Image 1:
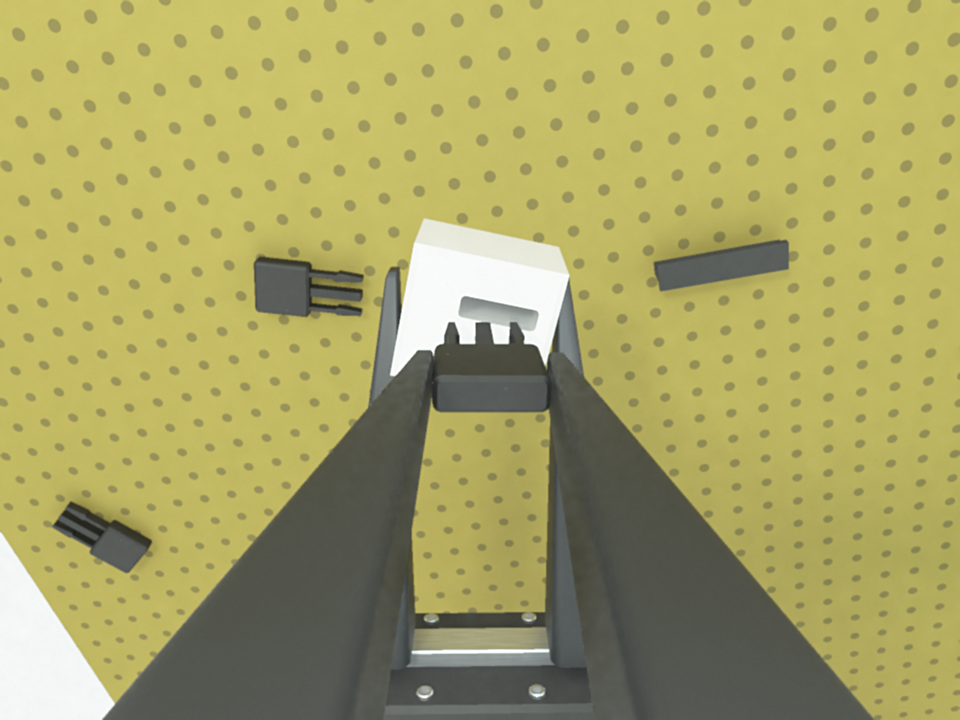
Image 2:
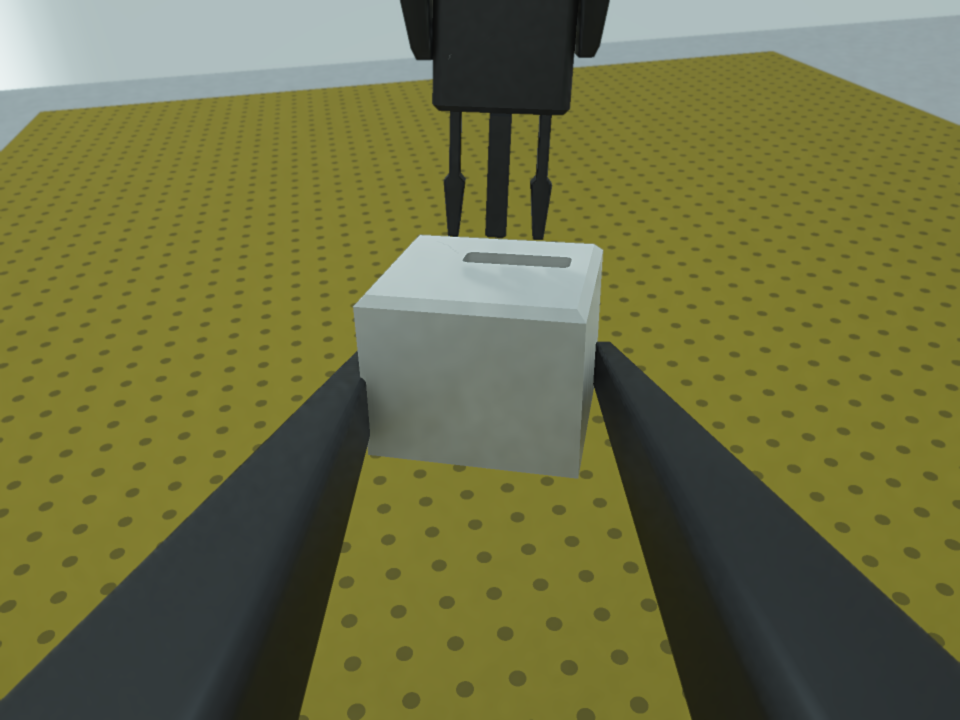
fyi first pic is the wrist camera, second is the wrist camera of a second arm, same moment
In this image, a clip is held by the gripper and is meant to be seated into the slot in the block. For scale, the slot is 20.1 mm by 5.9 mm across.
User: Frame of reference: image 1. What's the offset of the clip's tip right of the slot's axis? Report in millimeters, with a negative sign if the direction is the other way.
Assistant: -4.0

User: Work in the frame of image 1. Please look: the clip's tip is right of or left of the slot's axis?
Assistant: left

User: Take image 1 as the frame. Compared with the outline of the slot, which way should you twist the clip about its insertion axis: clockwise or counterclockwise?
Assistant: Twist it clockwise.

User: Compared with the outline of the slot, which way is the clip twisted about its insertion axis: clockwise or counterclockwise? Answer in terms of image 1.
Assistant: It's twisted counterclockwise.

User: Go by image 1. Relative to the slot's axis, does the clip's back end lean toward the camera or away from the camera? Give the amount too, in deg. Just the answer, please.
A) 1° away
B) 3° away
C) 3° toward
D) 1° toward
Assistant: C

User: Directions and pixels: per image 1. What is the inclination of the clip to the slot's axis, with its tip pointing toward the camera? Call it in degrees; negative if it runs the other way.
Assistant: -3

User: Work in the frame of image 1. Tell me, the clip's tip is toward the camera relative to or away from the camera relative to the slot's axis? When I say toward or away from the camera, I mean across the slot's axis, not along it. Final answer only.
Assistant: away

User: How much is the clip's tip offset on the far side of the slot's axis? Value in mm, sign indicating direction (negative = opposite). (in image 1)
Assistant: 2.5
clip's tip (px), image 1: (482, 330)
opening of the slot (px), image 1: (498, 313)
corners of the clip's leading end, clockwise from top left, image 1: (447, 321), (517, 321), (516, 340), (447, 339)
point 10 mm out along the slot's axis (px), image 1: (499, 327)
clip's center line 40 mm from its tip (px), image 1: (491, 390)
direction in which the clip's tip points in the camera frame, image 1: [-0.04, -0.32, 0.95]
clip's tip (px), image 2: (495, 235)
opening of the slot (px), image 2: (517, 259)
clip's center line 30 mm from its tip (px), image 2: (503, 55)
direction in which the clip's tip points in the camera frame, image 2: [-0.03, 0.91, 0.41]
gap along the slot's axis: 5.6 mm
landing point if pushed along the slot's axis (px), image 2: (495, 264)
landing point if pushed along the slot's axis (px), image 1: (482, 323)
